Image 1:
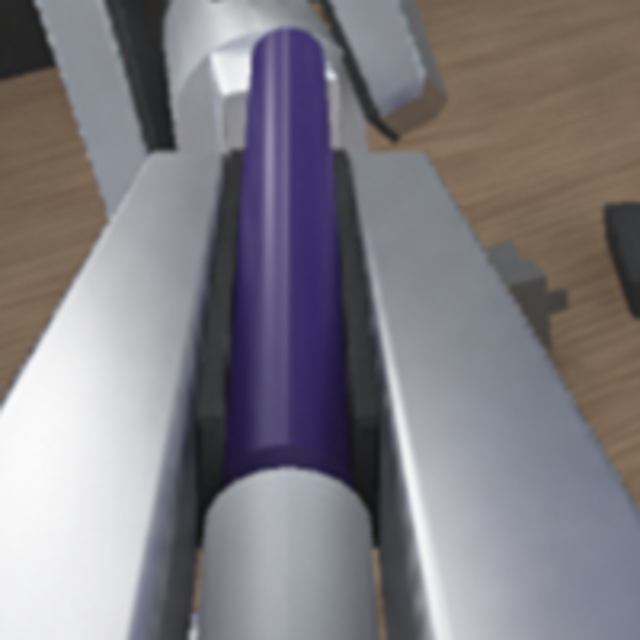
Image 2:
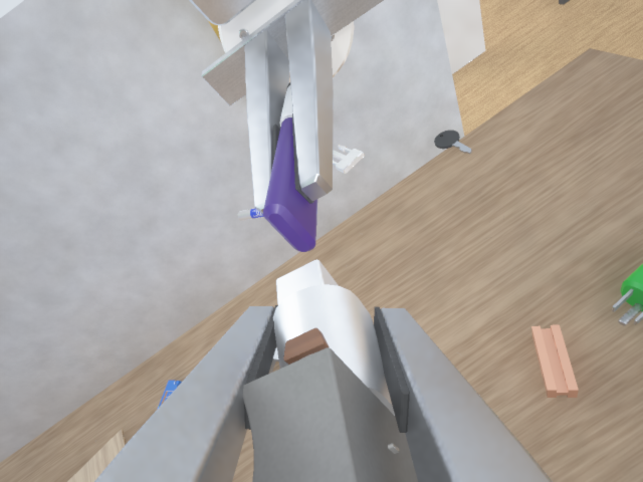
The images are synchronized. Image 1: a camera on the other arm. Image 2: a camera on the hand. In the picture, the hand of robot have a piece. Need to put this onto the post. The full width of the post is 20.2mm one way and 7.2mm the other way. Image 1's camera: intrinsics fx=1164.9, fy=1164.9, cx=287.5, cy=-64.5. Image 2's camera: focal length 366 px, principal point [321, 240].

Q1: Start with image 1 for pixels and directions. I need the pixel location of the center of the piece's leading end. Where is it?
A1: [289, 186]
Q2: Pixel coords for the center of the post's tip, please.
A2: [288, 112]
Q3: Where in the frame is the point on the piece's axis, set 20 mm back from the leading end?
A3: [258, 100]
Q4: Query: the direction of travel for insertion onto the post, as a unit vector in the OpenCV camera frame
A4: [0.00, 0.37, -0.93]
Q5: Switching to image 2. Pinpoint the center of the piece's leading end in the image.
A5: [319, 296]
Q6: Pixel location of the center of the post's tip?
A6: [289, 233]
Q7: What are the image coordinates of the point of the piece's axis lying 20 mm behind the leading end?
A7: [331, 358]
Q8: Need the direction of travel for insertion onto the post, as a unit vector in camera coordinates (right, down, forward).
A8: [0.02, -0.70, 0.72]
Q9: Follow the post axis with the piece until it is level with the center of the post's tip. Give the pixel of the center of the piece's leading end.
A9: [320, 266]
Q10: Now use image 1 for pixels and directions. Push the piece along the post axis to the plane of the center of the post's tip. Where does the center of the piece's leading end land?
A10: [289, 248]
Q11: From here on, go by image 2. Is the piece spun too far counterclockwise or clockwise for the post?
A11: Clockwise
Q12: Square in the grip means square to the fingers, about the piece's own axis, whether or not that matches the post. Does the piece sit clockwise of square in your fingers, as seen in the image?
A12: No
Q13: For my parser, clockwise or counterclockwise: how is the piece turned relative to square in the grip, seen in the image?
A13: counterclockwise
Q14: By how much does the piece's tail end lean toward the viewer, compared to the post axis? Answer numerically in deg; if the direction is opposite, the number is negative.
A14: 7
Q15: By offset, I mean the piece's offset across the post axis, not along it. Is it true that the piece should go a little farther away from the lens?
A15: No
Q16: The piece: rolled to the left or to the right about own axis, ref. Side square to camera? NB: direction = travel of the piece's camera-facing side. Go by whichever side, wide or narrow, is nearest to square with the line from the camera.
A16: left
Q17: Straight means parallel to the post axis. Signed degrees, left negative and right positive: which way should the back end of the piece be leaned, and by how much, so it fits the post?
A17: -9°
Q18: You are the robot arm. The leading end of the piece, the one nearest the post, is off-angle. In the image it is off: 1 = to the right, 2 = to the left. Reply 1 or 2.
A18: 2
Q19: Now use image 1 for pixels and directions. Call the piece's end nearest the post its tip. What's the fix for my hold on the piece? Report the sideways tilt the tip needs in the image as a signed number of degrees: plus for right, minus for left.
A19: -11°
